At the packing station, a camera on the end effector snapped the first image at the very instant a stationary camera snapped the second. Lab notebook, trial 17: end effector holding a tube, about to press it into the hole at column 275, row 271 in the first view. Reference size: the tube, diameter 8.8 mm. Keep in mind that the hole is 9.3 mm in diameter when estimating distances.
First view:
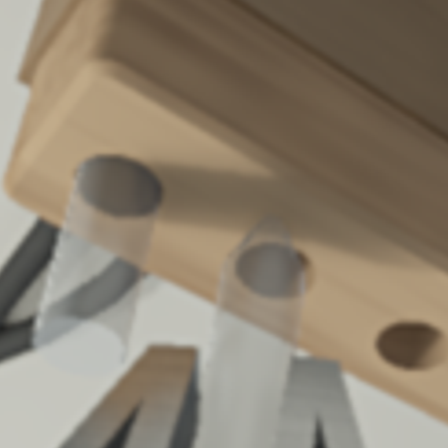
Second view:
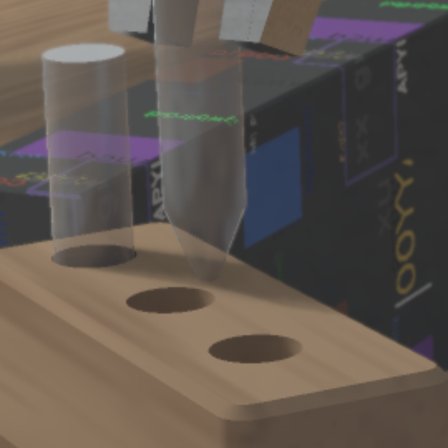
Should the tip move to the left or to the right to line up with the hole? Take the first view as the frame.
Right

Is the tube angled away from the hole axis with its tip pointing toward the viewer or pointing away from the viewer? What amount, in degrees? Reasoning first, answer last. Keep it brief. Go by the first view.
If it were straight, the tube would be seen about 45° from end-on
It's seen about 45° from end-on
Its back end leans 45 - 45 = 0°
Answer: 0 degrees

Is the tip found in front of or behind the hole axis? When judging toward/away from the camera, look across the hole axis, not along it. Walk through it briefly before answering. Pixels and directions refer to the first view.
The first view: tip at [272, 222], hole at [275, 271]
The second view: tip at [207, 278], hole at [170, 300]
Let g be the gap along the axis, d the offset away from the first view's camera, and s the offset to the right in the first view
s ≈ -1.2 mm
In the first view it looks -5.2 mm out along the axis: 0.73 g + 0.68 d = -5.2
In the second view it looks 2.1 mm out along the axis: 0.96 g - 0.22 d - 0.18 s = 2.1
Solving: g = 0.2 mm, d = -7.8 mm
Answer: In front
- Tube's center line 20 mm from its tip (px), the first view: [250, 363]
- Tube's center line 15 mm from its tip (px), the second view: [201, 139]
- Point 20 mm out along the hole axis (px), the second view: [162, 111]
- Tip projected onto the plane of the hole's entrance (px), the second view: [207, 279]
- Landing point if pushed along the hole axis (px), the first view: [272, 221]
